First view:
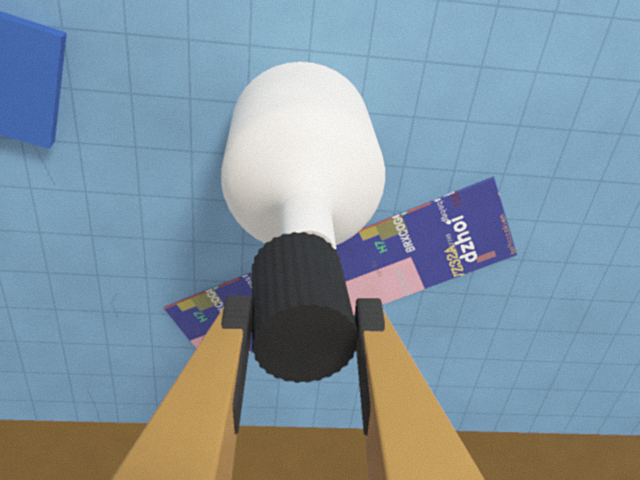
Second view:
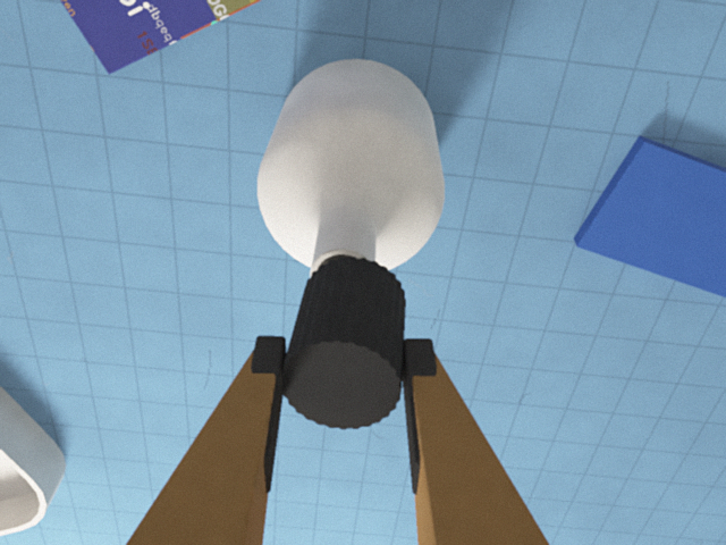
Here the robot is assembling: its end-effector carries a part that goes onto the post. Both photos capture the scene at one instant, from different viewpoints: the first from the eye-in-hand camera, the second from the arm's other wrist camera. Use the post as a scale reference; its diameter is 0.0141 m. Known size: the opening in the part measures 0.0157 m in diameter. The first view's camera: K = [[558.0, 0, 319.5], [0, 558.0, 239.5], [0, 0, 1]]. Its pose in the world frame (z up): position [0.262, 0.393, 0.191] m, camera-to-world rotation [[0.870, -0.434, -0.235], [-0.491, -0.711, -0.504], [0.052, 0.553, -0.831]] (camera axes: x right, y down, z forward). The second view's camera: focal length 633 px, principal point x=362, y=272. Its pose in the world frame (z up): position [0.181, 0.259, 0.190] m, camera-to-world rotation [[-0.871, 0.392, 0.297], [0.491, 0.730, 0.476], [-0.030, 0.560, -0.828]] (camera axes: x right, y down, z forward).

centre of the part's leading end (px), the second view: x=354, y=299
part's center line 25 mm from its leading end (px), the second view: x=340, y=385
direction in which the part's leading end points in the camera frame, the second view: [0.09, -0.56, 0.82]
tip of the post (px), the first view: x=307, y=253
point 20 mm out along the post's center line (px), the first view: x=311, y=305
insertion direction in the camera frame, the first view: [-0.05, -0.55, 0.83]
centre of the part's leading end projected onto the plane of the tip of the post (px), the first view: x=296, y=251
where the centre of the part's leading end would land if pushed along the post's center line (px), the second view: x=356, y=279
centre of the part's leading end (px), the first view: x=296, y=269
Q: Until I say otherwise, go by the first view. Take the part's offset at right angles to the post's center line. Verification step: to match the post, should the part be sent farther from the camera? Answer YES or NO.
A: YES
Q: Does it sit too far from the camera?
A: No.
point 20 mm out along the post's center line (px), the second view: x=336, y=336
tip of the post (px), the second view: x=342, y=276
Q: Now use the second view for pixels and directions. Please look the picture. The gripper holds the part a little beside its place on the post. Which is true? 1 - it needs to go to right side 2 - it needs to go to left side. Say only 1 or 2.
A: 2
